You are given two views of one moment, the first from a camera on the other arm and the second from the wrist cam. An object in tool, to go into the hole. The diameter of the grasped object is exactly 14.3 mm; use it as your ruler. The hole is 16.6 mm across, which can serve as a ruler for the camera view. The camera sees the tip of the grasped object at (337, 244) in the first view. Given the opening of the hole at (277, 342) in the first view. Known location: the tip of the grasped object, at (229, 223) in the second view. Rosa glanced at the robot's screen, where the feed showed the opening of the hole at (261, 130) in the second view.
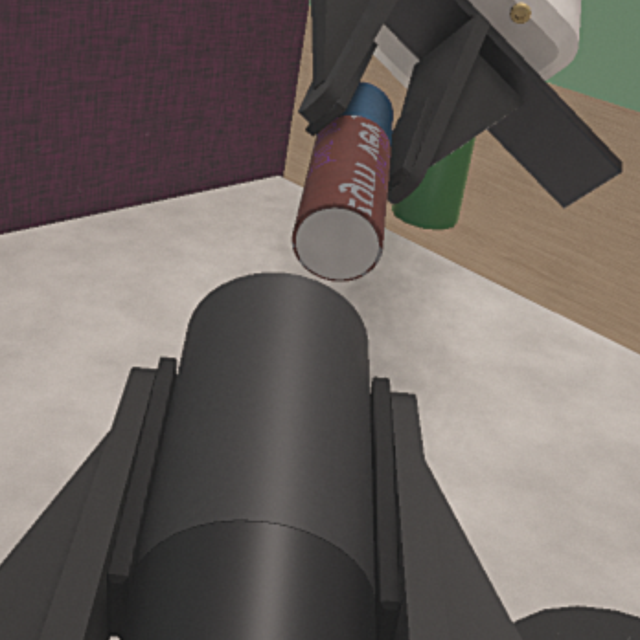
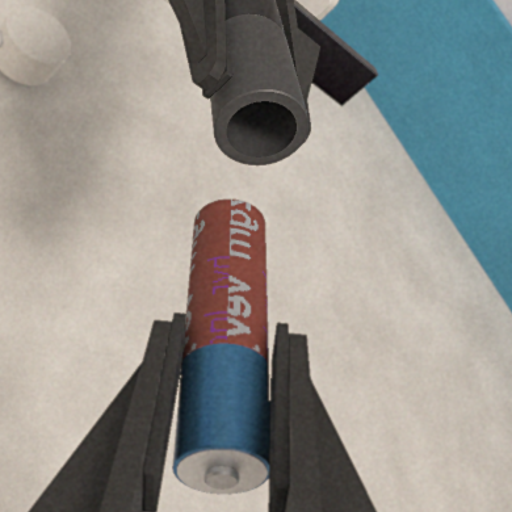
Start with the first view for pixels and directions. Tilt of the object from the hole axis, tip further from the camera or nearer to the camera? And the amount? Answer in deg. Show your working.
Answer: Tip at (337, 244)
50 mm back along its center line: (358, 113)
If it were straight, that would be at (339, 96)
The difference has a component of 15.1 px further from the camera
At about 4.4 px/mm, that's 15.1 / 4.4 = 3.4 mm
Its tail end leans asin(3.4 / 50) = 4° that way, so its tip points nearer to the camera
=> Nearer, 4 degrees
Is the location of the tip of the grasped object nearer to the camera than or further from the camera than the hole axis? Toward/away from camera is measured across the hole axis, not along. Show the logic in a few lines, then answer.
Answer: The first view: tip at (337, 244), hole at (277, 342)
The second view: tip at (229, 223), hole at (261, 130)
Let g be the gap along the axis, d the offset away from the first view's camera, and s the offset to the right in the first view
s ≈ 7.5 mm
In the first view it looks 15.7 mm out along the axis: 0.67 g - 0.74 d + 0.03 s = 15.7
In the second view it looks 17.1 mm out along the axis: 0.62 g + 0.45 d - 0.64 s = 17.1
Solving: g = 30.5 mm, d = 6.7 mm
=> Further
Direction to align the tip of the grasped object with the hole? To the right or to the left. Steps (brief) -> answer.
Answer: Tip at (337, 244), hole at (277, 342)
Gap along the axis ≈ 30.5 mm
Pushed straight in, it lands at (334, 386)
Its miss has a component of 59.3 px to the right
Scale that way ≈ 7.94 px/mm
Offset = 59.3 / 7.94 = 7.5 mm
=> Left
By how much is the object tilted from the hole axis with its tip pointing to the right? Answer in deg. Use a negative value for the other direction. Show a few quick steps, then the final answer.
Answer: Tip at (337, 244)
50 mm back along its center line: (358, 113)
If it were straight, that would be at (339, 96)
The difference has a component of 19.2 px to the right
At about 5.0 px/mm, that's 19.2 / 5.0 = 3.8 mm
Its tail end leans asin(3.8 / 50) = 4° that way, so its tip points to the left
=> -4
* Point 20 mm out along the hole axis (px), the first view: (286, 247)
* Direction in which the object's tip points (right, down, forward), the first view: [-0.12, 0.42, -0.90]
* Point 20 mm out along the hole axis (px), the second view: (272, 187)
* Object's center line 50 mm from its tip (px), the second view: (221, 472)
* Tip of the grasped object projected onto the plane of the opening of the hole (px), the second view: (219, 130)
